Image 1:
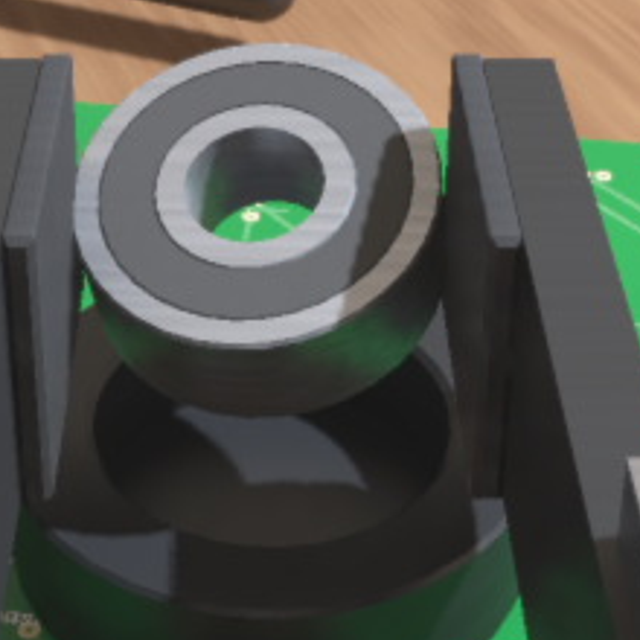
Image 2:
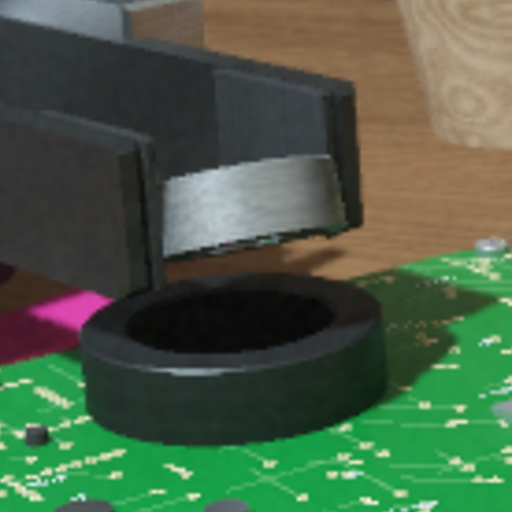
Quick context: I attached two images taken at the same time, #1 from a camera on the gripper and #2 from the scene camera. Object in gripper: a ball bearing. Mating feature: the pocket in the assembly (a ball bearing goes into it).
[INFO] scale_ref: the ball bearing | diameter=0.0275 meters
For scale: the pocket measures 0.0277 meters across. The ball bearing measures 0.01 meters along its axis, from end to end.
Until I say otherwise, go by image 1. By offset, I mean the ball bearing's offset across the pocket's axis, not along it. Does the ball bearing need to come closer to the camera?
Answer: Yes.

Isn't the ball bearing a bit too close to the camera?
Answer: No

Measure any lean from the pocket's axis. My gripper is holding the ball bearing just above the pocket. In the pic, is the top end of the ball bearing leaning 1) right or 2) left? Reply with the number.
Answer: 2

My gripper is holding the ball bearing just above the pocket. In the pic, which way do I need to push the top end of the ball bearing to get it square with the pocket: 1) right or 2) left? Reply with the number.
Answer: 1

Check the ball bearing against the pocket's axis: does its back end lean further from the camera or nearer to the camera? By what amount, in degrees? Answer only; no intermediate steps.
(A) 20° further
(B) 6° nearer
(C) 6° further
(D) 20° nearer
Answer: D

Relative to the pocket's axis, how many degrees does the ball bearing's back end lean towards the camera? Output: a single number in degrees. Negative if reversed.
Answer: 20
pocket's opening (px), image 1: (271, 410)
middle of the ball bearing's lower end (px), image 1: (269, 257)
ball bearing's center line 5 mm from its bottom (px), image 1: (261, 219)
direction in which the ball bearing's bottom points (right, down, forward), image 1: [0.12, 0.68, 0.72]
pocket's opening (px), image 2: (231, 318)
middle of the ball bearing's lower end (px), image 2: (245, 245)
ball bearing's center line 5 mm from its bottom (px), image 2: (238, 208)
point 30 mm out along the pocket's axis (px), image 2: (214, 105)
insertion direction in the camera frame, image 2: [0.05, 0.96, 0.29]
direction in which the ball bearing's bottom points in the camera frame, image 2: [0.19, 0.98, -0.06]
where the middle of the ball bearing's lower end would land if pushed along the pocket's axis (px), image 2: (251, 324)
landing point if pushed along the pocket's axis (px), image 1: (269, 374)

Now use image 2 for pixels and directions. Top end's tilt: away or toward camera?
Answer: away

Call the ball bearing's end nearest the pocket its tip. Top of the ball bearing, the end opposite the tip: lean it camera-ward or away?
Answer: Camera-ward
